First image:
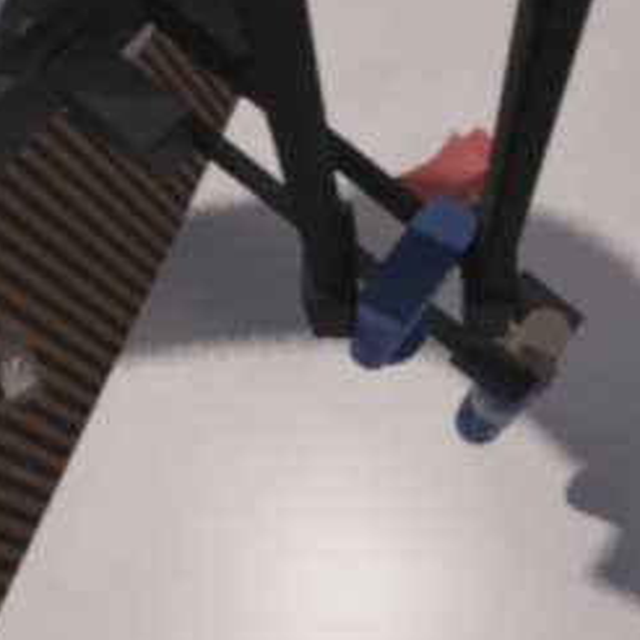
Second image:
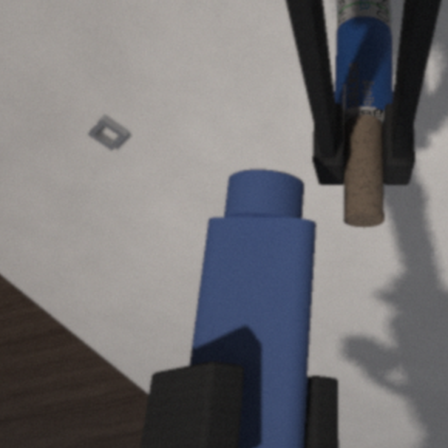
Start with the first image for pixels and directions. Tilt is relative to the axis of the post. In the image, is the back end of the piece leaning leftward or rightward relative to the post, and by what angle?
Rightward, 4°

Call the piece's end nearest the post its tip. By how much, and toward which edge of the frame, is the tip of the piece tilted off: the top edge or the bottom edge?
5° toward the top edge

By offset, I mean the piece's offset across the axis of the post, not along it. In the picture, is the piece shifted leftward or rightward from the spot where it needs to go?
It's shifted leftward.

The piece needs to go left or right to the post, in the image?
Right
